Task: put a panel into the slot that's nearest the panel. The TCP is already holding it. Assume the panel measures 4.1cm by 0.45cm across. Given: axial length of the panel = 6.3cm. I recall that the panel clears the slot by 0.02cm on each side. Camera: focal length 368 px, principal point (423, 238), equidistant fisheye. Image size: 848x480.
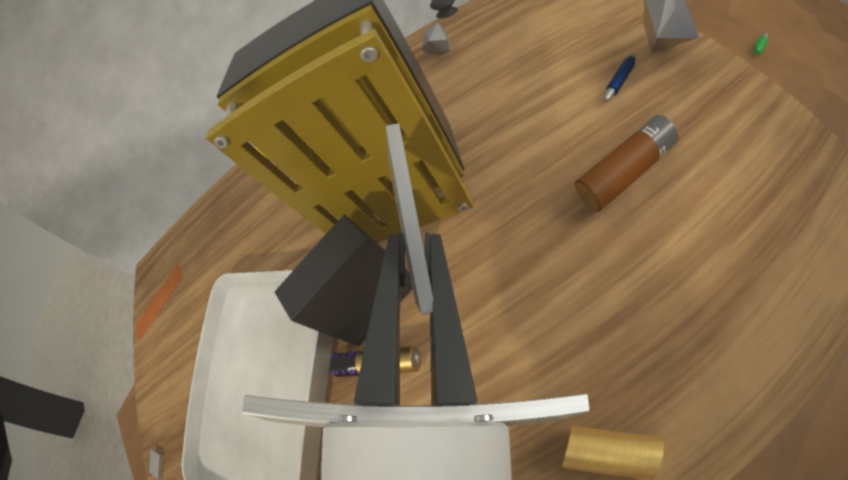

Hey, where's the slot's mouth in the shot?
(384, 112)
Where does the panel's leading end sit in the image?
(392, 143)
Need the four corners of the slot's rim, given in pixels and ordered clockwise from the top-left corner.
(355, 80), (366, 75), (409, 140), (400, 144)
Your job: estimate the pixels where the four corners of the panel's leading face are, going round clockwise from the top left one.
(385, 125), (399, 123), (398, 158), (388, 159)
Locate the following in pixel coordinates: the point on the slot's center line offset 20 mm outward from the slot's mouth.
(389, 144)
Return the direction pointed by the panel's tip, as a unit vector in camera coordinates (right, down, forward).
[-0.19, -0.98, 0.06]
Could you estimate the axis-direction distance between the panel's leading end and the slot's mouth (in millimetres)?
19.1
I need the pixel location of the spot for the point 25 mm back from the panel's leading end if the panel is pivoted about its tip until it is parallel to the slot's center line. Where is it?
(401, 193)
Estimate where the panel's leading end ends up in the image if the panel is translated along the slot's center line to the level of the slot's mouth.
(387, 113)
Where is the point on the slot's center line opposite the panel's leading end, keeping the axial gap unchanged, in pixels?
(389, 143)
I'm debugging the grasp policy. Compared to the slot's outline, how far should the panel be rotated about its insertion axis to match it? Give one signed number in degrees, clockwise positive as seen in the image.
-22°
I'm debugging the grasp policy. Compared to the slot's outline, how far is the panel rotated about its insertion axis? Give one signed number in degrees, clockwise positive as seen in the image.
22°
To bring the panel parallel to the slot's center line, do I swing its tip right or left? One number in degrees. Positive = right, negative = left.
1
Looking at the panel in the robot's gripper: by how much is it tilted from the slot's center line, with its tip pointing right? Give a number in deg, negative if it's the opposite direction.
-1
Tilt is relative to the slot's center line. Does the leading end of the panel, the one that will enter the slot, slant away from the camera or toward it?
toward
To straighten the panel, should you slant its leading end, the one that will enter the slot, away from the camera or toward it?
away
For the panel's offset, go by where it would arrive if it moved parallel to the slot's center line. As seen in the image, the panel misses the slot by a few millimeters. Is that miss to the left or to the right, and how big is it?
To the right, 1.3 mm
